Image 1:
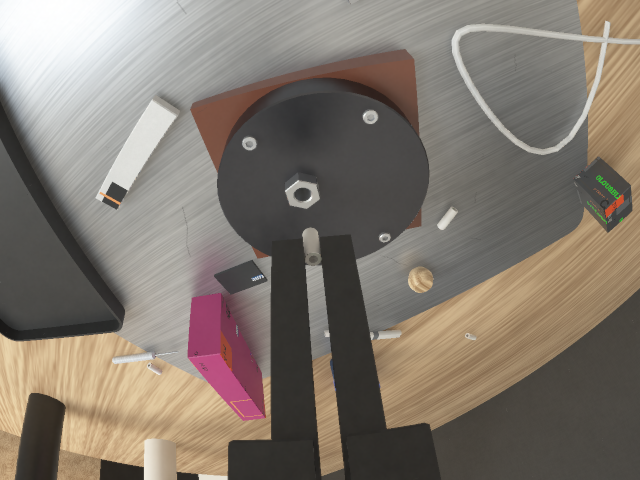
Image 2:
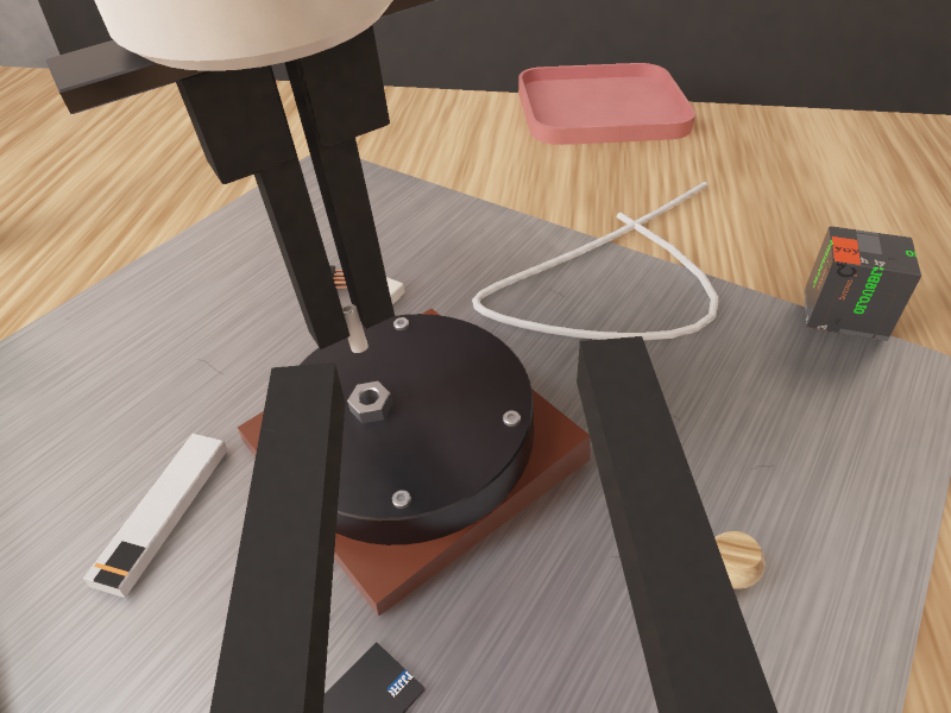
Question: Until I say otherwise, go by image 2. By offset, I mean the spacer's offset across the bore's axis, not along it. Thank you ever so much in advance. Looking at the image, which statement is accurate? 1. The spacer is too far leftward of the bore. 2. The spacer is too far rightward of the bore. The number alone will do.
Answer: 2
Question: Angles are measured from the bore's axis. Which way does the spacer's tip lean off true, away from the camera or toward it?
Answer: Toward
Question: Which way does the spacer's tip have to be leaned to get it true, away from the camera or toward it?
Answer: Away
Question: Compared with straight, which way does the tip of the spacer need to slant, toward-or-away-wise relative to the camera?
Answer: Away from the camera
